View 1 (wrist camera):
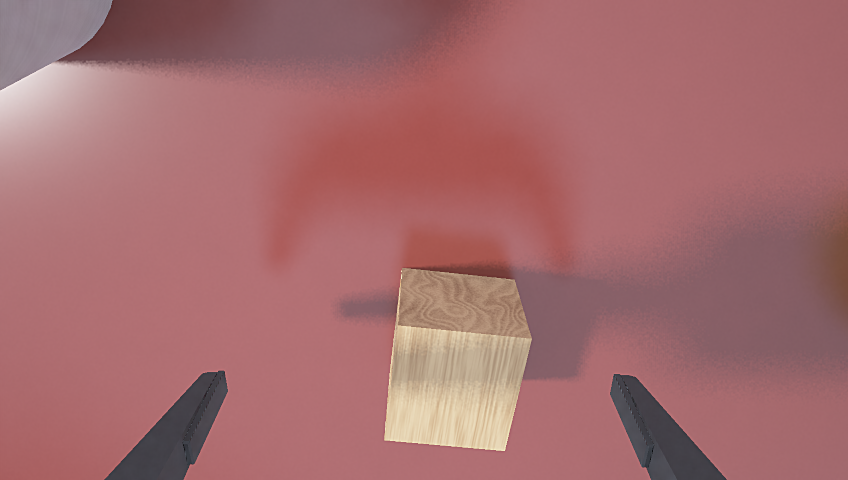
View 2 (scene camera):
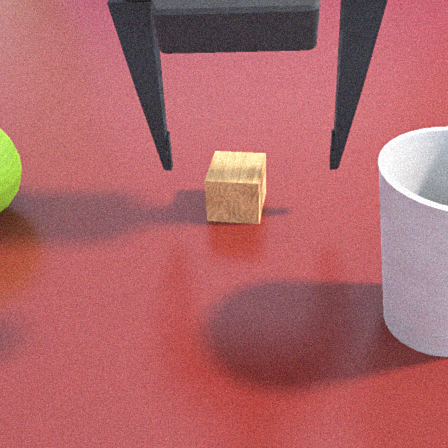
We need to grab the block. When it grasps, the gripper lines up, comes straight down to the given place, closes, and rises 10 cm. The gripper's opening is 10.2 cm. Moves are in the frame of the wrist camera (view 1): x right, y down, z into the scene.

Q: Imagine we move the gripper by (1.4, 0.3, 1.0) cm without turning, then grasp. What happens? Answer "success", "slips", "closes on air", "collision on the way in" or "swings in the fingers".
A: success

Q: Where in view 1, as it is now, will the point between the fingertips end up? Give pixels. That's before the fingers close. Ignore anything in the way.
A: (470, 382)

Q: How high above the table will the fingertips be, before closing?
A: 2.5 cm

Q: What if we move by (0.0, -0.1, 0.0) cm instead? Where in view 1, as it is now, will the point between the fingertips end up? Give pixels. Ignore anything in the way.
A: (419, 378)

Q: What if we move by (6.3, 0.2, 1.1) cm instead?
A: (643, 378)
